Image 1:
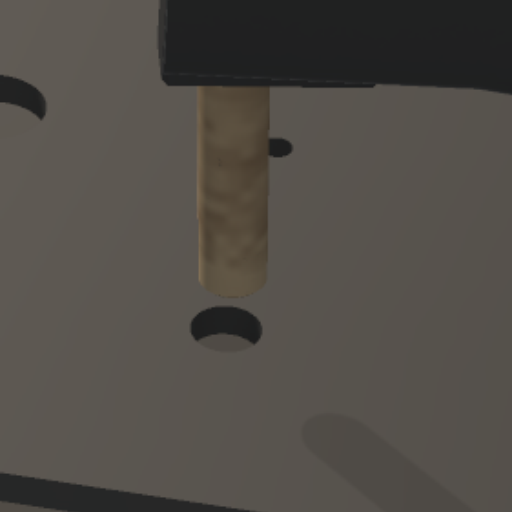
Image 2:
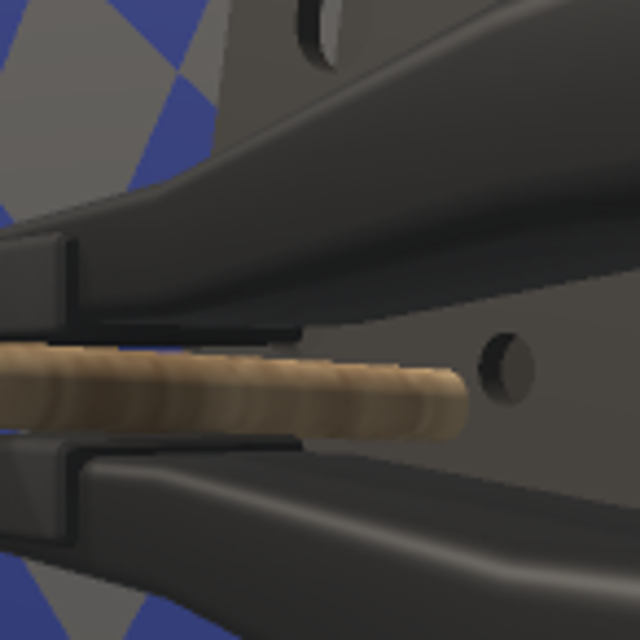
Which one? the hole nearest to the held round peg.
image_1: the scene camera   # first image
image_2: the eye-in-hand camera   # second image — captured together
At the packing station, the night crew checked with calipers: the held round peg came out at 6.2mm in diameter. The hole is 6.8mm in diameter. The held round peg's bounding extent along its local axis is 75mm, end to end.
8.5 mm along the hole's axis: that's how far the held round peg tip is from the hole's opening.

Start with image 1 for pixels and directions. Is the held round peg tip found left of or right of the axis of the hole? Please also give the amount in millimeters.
right, 0.3 mm
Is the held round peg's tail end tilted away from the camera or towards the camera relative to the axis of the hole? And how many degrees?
away, 2 degrees
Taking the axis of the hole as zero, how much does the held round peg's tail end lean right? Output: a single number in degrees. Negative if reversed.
-3
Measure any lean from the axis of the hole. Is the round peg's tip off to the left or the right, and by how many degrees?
The right, 3°
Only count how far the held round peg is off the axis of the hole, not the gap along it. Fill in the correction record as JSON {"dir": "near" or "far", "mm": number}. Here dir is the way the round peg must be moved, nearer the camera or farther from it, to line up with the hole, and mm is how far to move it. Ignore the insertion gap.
{"dir": "far", "mm": 3.2}
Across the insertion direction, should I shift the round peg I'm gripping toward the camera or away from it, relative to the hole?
I should shift it away from the camera.
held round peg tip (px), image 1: (232, 279)
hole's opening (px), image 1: (226, 328)
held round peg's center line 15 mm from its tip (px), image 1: (233, 140)
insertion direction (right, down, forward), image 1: [-0.07, 0.76, 0.65]
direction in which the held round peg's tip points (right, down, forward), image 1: [-0.02, 0.78, 0.62]
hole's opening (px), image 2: (506, 369)
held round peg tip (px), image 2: (445, 406)
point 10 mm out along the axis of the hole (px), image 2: (434, 368)
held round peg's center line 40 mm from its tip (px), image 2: (62, 389)
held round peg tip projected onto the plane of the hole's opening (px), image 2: (505, 405)
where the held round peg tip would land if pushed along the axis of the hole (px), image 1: (228, 351)
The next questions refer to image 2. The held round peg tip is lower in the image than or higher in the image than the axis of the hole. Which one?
lower
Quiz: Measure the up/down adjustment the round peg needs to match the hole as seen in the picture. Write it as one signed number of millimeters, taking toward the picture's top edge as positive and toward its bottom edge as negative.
+3.2 mm
